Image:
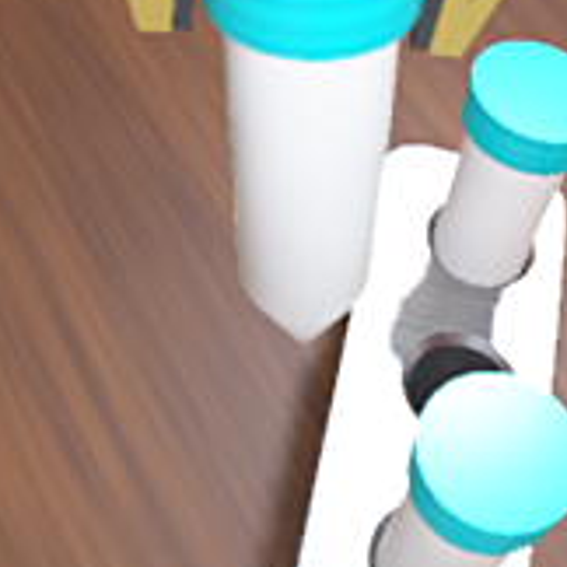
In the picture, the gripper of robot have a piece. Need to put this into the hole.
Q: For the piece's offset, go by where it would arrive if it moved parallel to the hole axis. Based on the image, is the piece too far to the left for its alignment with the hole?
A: Yes
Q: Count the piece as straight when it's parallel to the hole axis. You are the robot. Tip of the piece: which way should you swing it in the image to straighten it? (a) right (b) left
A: b
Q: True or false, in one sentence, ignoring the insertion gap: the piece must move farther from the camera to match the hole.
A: True, it must move farther from the camera.
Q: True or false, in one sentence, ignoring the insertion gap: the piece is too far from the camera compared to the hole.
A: False, it is not too far from the camera.
